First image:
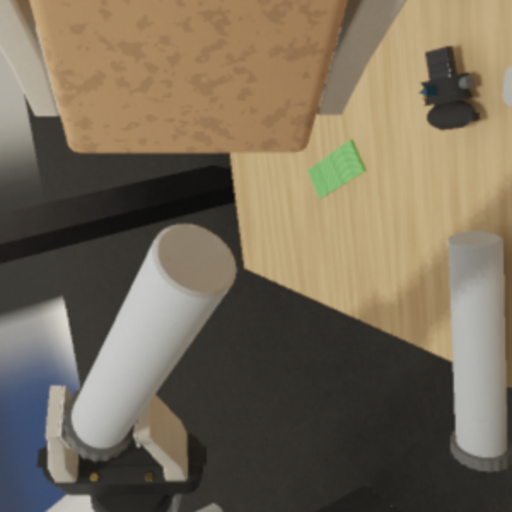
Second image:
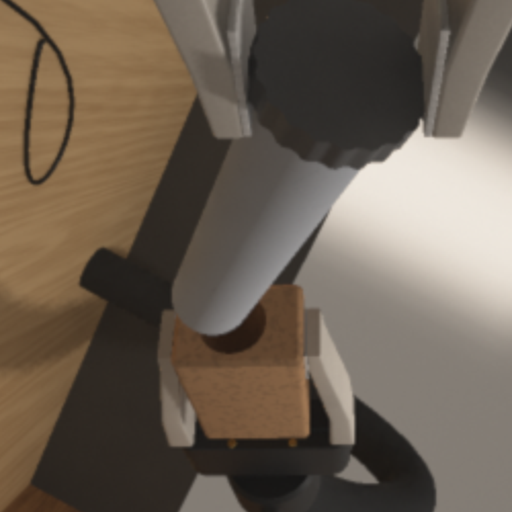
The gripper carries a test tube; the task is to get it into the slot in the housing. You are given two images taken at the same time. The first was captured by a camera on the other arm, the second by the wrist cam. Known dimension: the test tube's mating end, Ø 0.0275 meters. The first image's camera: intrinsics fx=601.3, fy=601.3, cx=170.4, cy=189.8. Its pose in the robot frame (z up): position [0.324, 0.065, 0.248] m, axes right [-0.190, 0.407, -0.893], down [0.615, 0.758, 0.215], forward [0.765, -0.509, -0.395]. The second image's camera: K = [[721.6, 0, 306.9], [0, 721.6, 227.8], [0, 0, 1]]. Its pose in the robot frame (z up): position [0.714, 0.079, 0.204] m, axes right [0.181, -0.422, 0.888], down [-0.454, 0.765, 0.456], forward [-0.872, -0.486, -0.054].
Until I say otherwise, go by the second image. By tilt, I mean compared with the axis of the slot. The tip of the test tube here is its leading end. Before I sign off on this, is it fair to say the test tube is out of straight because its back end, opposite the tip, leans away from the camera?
No
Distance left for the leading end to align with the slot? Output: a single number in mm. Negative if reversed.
-5
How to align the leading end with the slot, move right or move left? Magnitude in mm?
right, 5 mm
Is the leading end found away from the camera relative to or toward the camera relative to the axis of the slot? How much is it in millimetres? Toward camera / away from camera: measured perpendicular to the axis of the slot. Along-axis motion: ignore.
toward, 16 mm
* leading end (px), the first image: [195, 257]
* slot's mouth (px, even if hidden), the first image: [199, 94]
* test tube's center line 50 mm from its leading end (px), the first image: [150, 334]
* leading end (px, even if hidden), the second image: [211, 296]
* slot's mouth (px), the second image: [231, 321]
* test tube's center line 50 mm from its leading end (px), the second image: [241, 244]
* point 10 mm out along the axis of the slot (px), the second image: [228, 311]
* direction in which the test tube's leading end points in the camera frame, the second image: [-0.29, 0.39, 0.87]
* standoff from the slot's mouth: 55 mm
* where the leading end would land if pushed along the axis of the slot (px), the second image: [229, 359]
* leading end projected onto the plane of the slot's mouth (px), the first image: [198, 149]
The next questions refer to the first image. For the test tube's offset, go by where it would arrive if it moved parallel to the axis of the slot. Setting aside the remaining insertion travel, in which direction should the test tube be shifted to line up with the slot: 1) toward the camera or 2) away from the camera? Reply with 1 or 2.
2
